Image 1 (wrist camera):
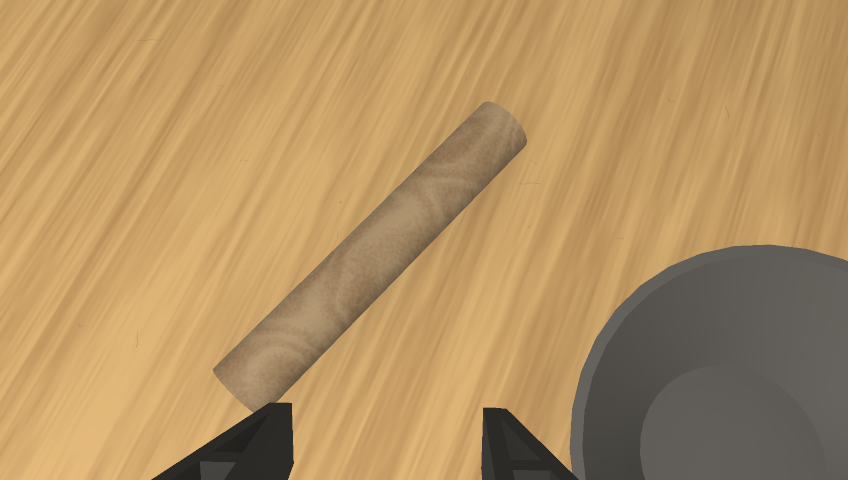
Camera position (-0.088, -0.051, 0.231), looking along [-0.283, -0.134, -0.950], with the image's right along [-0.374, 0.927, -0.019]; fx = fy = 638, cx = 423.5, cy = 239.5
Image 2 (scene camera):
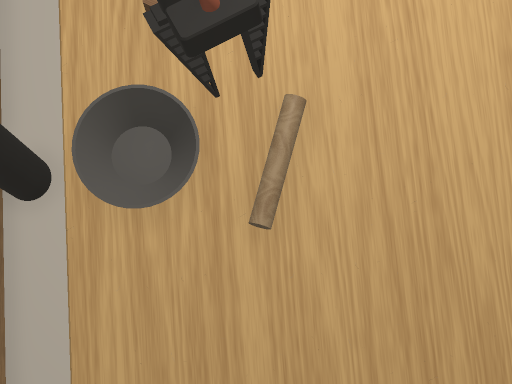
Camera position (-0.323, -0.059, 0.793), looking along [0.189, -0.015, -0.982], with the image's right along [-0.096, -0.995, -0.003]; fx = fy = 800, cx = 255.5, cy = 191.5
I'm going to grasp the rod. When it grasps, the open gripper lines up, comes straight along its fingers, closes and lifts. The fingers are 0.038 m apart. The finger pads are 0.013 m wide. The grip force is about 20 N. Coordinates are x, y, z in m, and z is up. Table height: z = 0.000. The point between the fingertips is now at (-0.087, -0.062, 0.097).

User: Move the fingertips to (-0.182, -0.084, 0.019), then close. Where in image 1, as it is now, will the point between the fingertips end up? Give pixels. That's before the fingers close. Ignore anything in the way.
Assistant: (449, 162)

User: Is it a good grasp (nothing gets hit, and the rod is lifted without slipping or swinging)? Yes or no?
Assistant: No

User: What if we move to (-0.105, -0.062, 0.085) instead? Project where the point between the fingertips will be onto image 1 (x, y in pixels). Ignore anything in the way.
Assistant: (421, 360)

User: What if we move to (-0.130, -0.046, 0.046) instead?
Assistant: (506, 317)

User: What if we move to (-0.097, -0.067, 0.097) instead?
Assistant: (379, 380)

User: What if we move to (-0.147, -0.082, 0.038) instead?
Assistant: (414, 233)

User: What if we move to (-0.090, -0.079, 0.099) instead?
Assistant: (312, 385)
